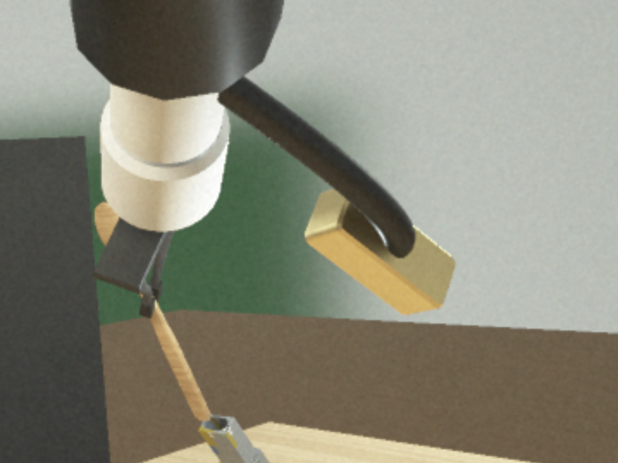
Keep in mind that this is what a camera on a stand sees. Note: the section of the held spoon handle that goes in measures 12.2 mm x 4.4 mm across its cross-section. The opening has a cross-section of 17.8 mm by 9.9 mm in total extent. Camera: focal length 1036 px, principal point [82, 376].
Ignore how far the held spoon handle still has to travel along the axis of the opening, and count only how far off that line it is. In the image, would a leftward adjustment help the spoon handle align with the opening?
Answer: No
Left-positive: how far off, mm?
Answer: 4 mm
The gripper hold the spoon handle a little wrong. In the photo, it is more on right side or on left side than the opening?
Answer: Left side
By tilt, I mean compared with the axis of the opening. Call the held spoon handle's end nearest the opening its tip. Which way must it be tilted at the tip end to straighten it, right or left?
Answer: right
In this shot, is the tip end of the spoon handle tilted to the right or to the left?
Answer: It's tilted to the left.
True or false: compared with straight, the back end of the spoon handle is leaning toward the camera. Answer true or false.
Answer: false
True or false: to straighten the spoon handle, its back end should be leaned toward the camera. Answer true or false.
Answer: true
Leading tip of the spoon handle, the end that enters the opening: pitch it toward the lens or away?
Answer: Away
